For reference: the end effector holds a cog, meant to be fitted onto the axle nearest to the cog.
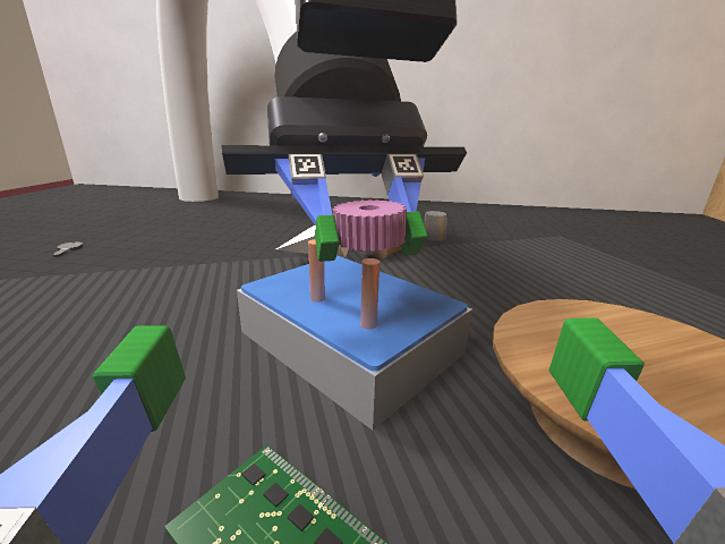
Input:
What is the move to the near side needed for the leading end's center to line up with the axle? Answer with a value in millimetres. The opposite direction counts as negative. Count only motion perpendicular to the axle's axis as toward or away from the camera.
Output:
-0.8
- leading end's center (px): (369, 239)
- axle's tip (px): (370, 261)
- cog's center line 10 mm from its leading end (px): (369, 219)
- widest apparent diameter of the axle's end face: 18 px
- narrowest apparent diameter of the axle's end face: 6 px
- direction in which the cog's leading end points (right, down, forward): [0.02, 0.92, 0.39]
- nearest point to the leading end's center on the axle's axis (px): (371, 238)
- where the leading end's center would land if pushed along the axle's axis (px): (369, 262)
